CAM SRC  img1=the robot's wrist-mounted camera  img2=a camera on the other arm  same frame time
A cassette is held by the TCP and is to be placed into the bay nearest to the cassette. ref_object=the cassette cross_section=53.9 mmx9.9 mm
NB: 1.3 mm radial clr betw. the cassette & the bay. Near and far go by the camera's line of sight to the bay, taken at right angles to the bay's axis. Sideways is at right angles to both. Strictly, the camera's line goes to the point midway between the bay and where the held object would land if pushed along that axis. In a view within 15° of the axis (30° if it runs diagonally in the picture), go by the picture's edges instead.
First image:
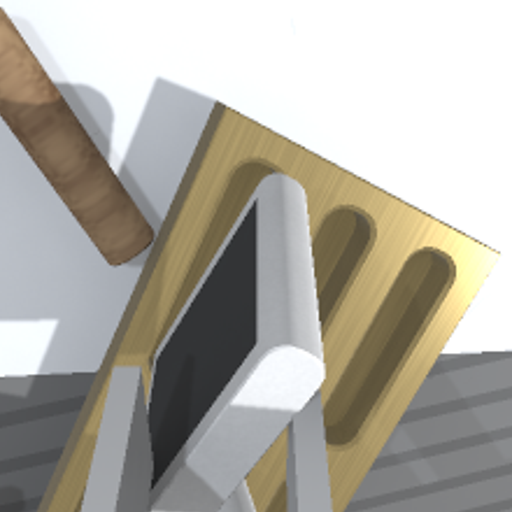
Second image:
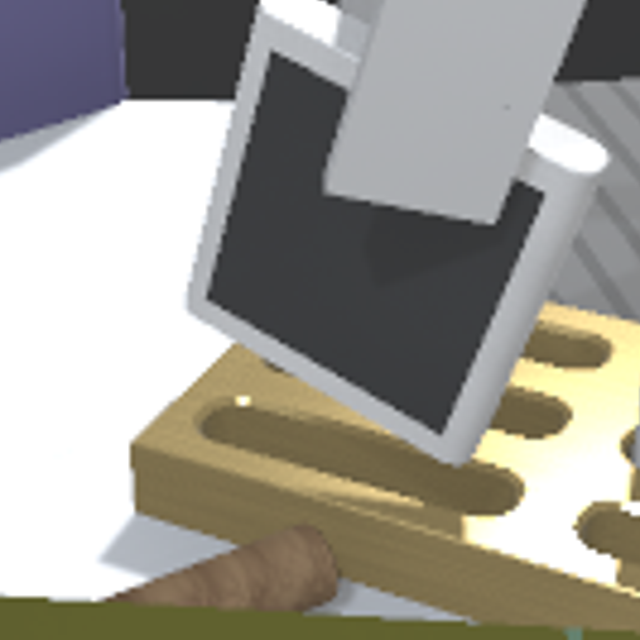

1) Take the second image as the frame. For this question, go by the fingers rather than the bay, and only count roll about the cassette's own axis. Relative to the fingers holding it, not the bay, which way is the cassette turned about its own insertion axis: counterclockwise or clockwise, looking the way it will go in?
Clockwise
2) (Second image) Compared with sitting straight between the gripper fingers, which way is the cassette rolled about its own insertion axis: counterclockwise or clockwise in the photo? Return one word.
clockwise
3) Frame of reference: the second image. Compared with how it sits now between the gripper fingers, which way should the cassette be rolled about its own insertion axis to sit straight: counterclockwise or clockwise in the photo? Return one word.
counterclockwise
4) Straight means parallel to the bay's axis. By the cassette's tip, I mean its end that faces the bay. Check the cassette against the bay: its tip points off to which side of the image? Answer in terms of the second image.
Left
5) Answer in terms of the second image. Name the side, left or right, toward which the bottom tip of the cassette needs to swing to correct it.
right
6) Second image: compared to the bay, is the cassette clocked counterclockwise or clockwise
clockwise
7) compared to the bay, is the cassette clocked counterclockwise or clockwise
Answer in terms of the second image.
clockwise
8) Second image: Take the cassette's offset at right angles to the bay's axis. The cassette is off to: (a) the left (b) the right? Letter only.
a
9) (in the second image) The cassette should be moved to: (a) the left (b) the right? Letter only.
b
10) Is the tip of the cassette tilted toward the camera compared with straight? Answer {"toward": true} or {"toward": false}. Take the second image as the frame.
{"toward": false}
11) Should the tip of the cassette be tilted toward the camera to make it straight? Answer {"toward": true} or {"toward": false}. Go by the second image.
{"toward": true}
